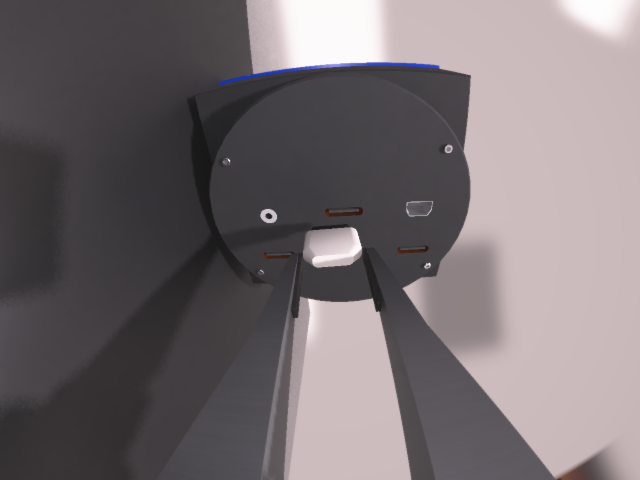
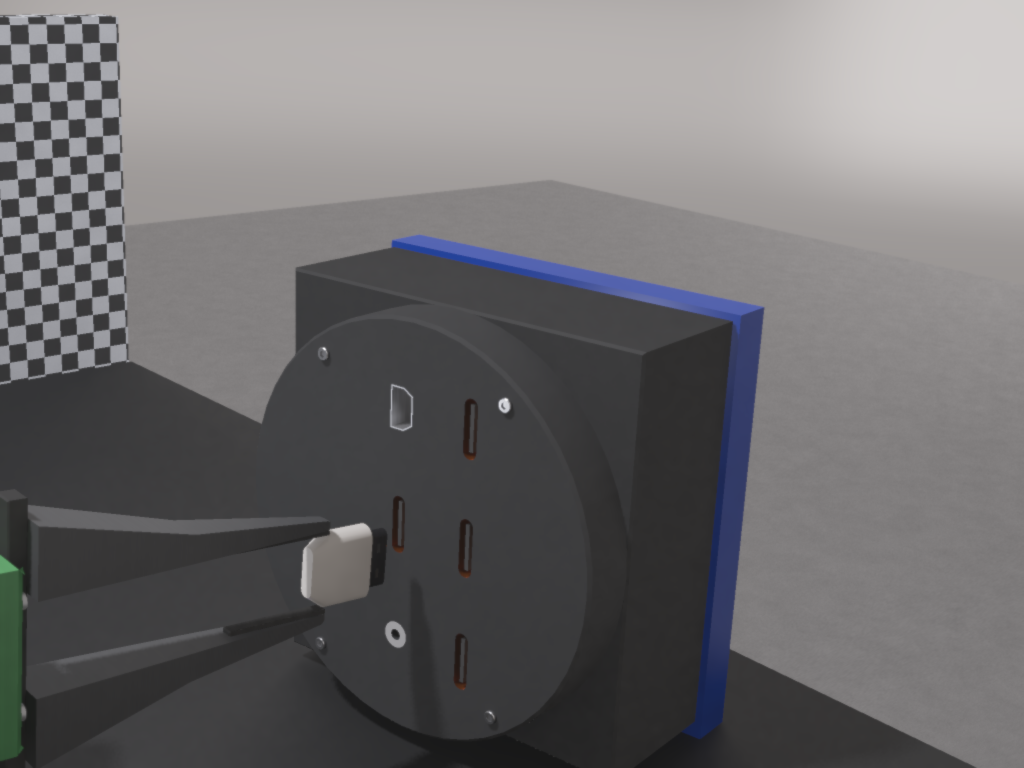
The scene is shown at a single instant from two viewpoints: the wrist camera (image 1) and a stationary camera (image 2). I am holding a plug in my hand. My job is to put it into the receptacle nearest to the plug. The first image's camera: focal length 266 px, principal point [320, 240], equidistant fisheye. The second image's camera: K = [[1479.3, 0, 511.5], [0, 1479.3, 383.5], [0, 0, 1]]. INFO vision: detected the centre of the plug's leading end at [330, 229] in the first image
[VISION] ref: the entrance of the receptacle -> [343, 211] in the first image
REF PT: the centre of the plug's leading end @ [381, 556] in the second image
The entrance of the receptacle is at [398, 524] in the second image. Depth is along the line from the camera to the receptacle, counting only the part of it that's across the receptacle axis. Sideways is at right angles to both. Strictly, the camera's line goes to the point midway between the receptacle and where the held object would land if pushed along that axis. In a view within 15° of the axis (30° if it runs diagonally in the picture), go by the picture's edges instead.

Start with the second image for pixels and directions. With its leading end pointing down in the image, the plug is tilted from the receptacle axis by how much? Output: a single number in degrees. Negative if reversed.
9.3

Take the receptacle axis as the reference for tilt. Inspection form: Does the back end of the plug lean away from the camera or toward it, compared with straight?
The back end leans 7.5° away from the camera.
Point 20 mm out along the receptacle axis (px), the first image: [344, 233]
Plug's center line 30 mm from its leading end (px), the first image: [332, 259]
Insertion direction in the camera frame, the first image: [0.05, -0.63, 0.77]
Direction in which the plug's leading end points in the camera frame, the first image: [0.00, -0.46, 0.89]
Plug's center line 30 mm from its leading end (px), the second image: [309, 572]
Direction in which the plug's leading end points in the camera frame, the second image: [0.75, -0.10, 0.66]
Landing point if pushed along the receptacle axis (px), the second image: [404, 546]
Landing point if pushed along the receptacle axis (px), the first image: [330, 216]

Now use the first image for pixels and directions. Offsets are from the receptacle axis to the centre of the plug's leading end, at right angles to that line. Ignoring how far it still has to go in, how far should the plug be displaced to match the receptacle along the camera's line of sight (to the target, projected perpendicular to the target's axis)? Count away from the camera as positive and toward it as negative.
-3.4 mm

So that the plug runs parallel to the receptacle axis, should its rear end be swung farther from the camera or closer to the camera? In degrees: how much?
Farther, 11.6 degrees

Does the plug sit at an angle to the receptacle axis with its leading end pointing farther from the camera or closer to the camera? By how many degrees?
Farther, 11.6 degrees
